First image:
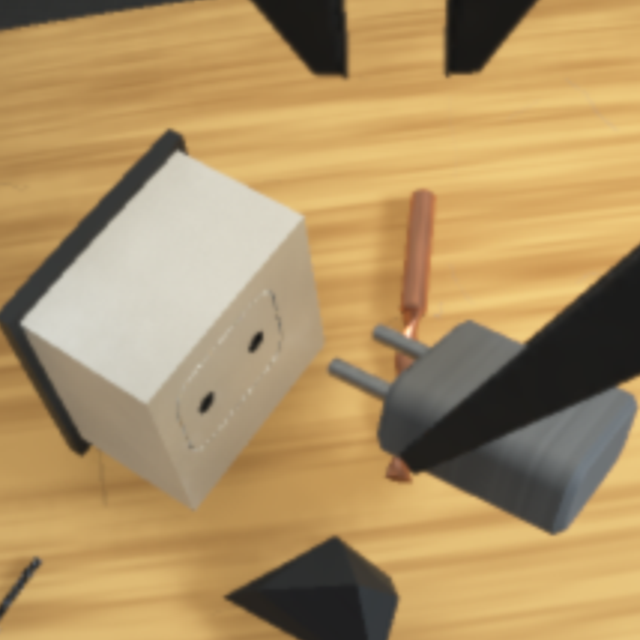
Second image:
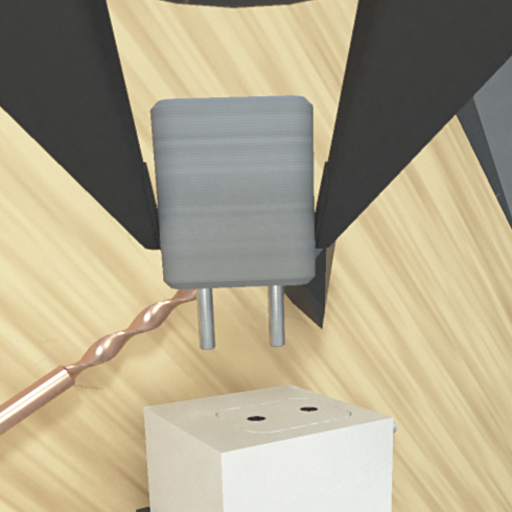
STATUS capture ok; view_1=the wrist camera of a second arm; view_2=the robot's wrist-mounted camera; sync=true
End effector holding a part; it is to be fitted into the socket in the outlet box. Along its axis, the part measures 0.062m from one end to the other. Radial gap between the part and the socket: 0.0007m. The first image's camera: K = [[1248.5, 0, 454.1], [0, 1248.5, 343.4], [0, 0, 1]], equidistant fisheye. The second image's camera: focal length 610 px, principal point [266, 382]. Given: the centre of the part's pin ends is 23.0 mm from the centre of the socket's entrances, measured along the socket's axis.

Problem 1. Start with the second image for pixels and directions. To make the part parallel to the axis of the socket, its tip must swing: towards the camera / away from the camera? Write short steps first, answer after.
If it were straight, the part would be seen about 81° from end-on
It's seen about 78° from end-on
Its tail end leans 81 - 78 = 3° towards the camera, so its tip points away from the camera
=> towards
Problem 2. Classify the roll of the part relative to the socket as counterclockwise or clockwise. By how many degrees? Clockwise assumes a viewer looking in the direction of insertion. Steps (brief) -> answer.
Across its tip, its midline runs from [200, 349] to [284, 345]
Matched to the socket, that would run from [204, 353] to [278, 341]
So it's rolled about 28° clockwise
=> clockwise, 28°
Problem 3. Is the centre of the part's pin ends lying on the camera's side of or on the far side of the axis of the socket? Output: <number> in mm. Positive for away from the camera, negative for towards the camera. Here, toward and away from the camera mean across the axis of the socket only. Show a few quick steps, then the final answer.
The second image: tip at [242, 347], socket at [283, 413]
The first image: tip at [354, 348], socket at [231, 372]
Let g be the gap along the axis, d the offset away from the second image's camera, and s the offset to the right in the second image
s ≈ -11.3 mm
In the second image it looks 18.2 mm out along the axis: 0.96 g + 0.26 d + 0.01 s = 18.2
In the first image it looks -18.5 mm across the axis (down is positive): 0.78 d + 0.63 s = -18.5
Solving: g = 23.0 mm, d = -14.6 mm
=> -14.6
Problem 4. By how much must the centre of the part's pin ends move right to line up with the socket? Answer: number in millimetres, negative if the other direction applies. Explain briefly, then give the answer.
Tip at [242, 347], socket at [283, 413]
Gap along the axis ≈ 23.0 mm
Pushed straight in, it lands at [245, 428]
Its miss has a component of 38.5 px left
Scale that way ≈ 3.41 px/mm
Offset = 38.5 / 3.41 = 11.3 mm
=> +11.3
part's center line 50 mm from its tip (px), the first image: [554, 443]
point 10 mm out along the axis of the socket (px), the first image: [266, 392]
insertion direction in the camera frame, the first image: [-0.85, -0.45, 0.27]
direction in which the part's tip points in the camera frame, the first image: [-0.87, -0.40, 0.29]
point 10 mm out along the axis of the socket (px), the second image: [282, 381]
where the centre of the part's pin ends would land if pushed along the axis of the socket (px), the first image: [271, 302]
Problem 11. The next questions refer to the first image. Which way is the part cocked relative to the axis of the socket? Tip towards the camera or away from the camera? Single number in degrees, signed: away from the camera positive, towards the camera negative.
+1
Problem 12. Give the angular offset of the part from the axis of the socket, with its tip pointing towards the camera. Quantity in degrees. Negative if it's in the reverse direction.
-1
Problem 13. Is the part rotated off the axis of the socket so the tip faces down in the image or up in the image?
down
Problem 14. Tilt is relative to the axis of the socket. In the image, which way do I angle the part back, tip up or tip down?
Tip up
